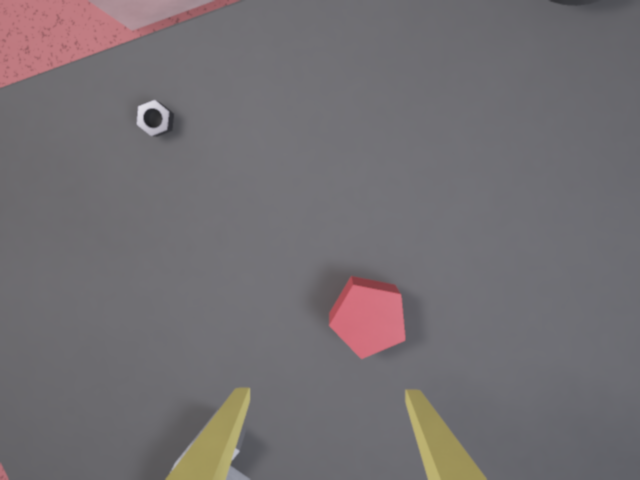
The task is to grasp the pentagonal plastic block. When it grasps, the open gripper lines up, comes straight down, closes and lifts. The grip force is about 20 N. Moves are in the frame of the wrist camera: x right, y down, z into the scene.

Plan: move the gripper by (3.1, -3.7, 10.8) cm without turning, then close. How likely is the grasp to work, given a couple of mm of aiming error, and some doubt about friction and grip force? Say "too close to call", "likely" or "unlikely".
unlikely
